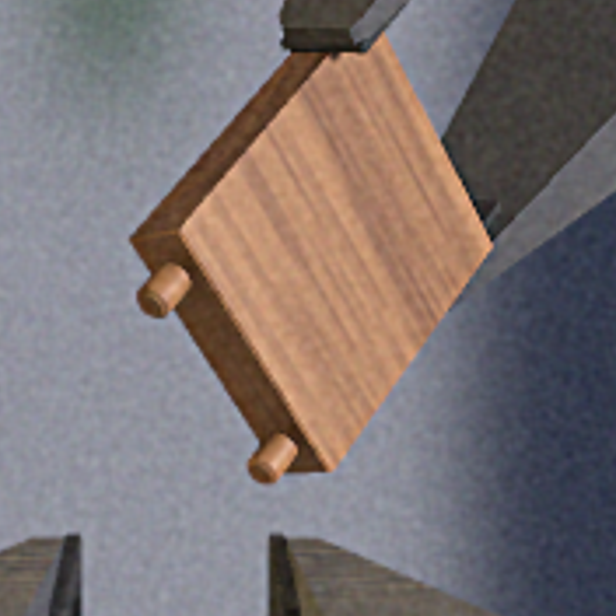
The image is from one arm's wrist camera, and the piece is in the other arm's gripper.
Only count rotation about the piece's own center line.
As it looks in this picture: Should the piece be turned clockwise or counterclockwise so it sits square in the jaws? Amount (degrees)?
clockwise, 16°
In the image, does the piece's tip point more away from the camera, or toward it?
toward
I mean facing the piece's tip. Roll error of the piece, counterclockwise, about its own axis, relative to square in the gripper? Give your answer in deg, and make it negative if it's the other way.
16
